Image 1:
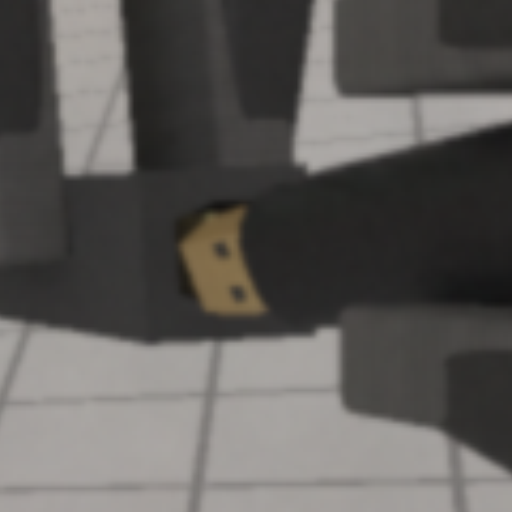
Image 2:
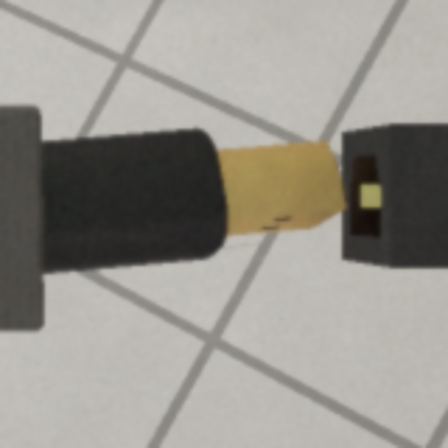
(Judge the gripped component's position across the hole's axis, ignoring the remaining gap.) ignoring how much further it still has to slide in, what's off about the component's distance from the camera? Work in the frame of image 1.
it's too close
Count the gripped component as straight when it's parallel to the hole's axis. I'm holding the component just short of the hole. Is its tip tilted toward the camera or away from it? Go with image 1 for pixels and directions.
Toward the camera.
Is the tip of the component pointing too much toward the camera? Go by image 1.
Yes
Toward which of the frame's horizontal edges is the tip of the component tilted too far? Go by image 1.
Toward the bottom edge
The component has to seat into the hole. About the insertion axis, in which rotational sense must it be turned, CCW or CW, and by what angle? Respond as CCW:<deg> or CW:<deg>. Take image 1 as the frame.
CW:15.2
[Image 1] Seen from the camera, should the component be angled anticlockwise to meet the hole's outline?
No
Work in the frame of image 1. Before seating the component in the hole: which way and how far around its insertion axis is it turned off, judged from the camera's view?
counterclockwise 15.2°
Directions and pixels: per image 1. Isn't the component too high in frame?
No
